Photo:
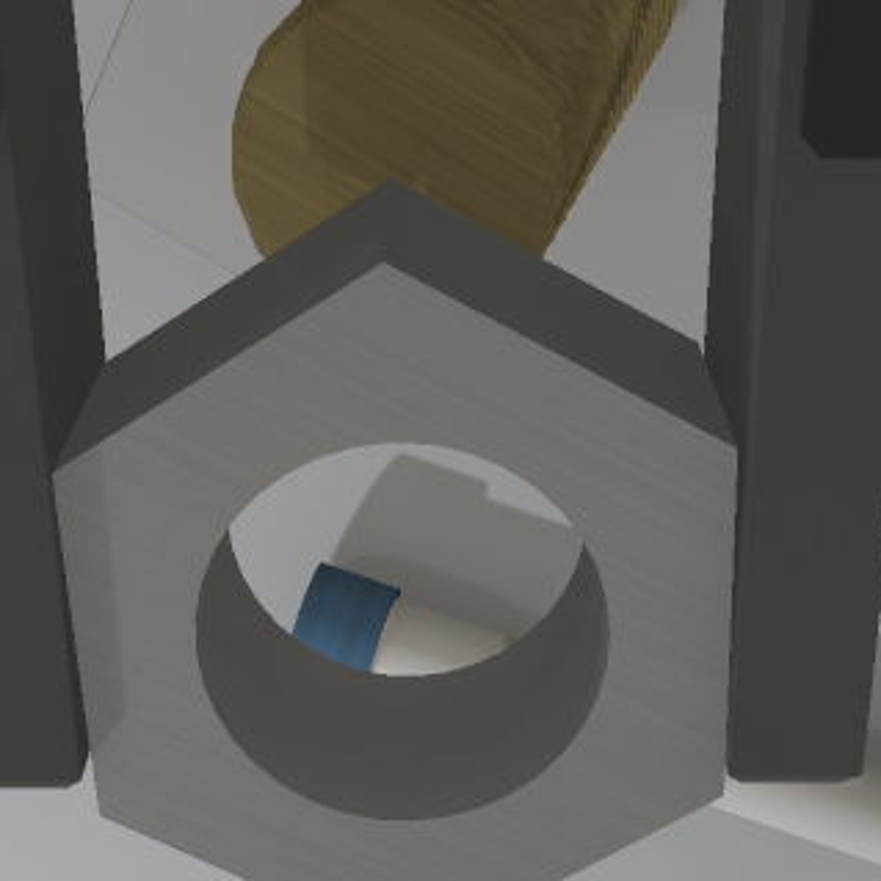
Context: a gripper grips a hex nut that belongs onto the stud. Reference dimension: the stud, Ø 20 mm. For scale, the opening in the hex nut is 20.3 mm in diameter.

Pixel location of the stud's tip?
(392,167)
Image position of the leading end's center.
(407,513)
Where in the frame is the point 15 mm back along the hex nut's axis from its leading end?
(403,624)
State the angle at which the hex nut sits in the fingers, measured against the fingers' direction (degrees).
90°
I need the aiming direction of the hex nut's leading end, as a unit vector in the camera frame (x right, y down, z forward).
[0.00, -0.51, 0.86]
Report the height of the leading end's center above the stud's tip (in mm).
9.8 mm
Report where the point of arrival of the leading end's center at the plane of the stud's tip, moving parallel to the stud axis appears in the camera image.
(440,452)
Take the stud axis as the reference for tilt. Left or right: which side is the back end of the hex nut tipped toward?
Right
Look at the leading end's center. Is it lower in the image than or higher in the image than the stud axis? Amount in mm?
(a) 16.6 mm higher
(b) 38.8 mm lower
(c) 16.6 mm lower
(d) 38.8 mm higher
c
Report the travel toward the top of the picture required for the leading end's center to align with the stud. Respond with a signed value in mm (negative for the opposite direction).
16.6
